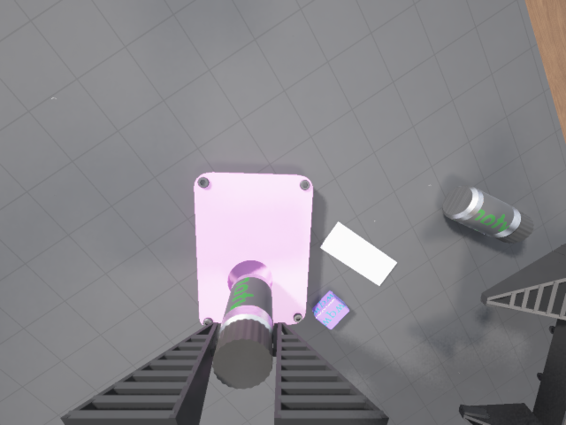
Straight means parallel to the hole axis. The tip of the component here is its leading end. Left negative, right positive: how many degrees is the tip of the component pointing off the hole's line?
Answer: 4°
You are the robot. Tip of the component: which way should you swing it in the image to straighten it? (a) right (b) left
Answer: b
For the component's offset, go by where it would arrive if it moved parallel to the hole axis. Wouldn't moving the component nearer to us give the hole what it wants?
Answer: Yes
